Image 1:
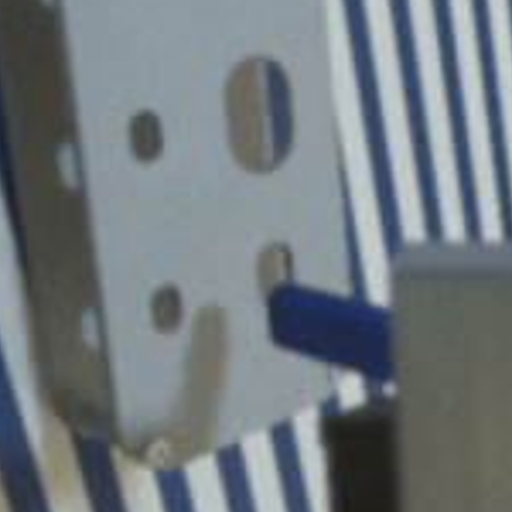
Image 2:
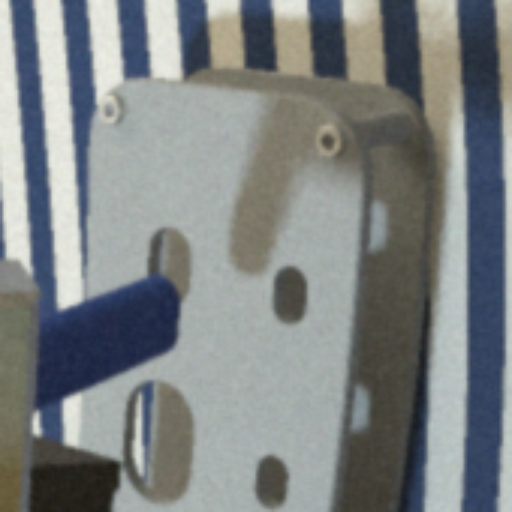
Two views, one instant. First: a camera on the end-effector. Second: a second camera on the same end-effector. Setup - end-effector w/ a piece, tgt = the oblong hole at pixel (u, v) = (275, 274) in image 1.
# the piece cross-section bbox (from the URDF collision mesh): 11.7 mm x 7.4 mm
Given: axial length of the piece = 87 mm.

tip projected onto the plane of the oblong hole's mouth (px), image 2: [238, 285]
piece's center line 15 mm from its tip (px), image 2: [96, 340]
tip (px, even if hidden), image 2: [161, 313]
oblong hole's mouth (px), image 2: [169, 266]

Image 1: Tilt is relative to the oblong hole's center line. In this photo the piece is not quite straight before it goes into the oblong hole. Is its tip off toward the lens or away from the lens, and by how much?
Away from the lens, 2°
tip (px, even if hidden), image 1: [283, 314]
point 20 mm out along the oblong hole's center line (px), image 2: [89, 291]

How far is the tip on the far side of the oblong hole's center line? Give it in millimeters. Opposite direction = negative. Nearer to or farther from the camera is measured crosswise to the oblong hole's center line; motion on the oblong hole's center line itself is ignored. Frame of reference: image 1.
-12.1

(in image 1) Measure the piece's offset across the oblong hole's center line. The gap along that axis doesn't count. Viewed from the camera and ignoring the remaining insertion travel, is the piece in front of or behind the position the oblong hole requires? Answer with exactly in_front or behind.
in_front
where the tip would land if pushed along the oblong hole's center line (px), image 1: [213, 292]
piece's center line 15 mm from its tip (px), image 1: [339, 331]
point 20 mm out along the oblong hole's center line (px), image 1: [345, 293]

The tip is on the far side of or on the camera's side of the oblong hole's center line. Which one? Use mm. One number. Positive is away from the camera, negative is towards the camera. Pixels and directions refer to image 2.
-12.1

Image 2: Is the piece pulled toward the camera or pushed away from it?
pulled

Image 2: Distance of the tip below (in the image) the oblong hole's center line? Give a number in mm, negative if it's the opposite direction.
6.3
